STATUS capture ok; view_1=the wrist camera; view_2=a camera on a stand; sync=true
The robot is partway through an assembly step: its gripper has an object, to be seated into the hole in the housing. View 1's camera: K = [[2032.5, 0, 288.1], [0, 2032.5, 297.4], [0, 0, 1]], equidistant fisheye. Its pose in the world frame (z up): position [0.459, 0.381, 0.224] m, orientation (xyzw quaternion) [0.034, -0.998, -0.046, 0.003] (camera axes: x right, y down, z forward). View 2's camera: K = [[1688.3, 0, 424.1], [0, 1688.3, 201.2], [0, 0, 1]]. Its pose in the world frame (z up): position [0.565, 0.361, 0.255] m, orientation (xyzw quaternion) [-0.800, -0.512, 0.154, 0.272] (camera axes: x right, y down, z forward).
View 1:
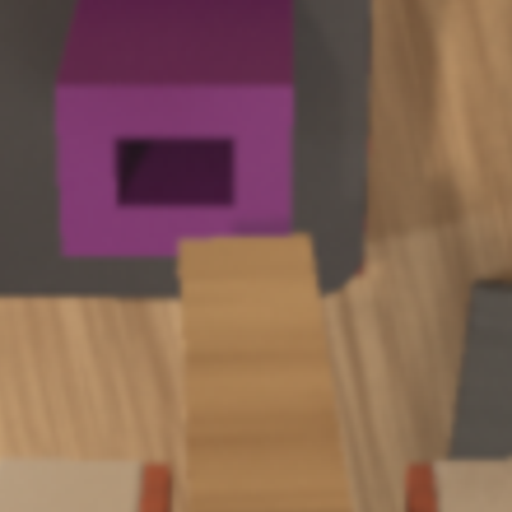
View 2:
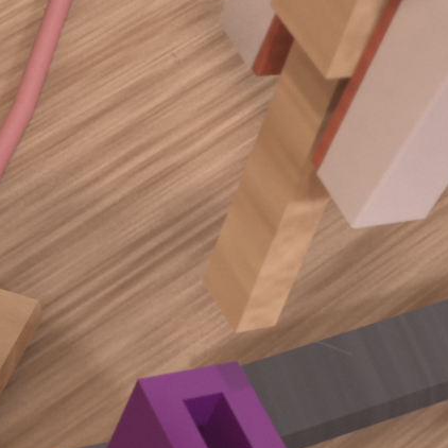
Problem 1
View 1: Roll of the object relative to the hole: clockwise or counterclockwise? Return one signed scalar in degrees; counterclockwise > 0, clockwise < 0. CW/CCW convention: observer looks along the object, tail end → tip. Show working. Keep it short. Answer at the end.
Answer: Across its tip, its midline runs from (180, 275) to (309, 271)
Matched to the hole, that would run from (180, 275) to (309, 272)
So it's rolled about 1° counterclockwise
Final answer: 1
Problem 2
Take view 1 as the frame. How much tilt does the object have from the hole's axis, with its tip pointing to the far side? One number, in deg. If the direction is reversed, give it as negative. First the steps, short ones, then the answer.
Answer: If it were straight, the object would be seen about 29° from end-on
It's seen about 28° from end-on
Its tail end leans 29 - 28 = 1° to the near side, so its tip points to the far side
Final answer: 1
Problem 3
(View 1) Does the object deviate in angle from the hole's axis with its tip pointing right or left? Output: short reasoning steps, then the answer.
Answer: Tip at (244, 273)
20 mm back along its center line: (259, 434)
If it were straight, that would be at (238, 437)
The difference has a component of 21.0 px right
At about 17.12 px/mm, that's 21.0 / 17.12 = 1.2 mm
Its tail end leans asin(1.2 / 20) = 3° that way, so its tip points left
Final answer: left
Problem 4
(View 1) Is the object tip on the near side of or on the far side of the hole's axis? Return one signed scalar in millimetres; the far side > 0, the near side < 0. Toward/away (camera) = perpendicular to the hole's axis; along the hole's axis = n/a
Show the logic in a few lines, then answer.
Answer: View 1: tip at (244, 273), hole at (174, 172)
View 2: tip at (238, 303), hole at (217, 424)
Let g be the gap along the axis, d the offset away from view 1's camera, and s the offset to the right in view 1
s ≈ 5.5 mm
In view 1 it looks 6.2 mm out along the axis: 0.44 g + 0.9 d - 0.04 s = 6.2
In view 2 it looks 13.6 mm out along the axis: 0.68 g + 0.49 d + 0.55 s = 13.6
Solving: g = 16.1 mm, d = -0.7 mm
Final answer: -0.7
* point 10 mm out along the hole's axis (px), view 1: (167, 235)
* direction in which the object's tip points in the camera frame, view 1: [-0.06, -0.48, 0.88]
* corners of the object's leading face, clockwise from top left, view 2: (202, 280), (241, 274), (274, 325), (235, 333)
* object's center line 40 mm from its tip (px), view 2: (348, 31)
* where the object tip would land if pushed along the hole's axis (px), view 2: (196, 389)
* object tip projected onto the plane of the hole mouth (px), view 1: (249, 168)
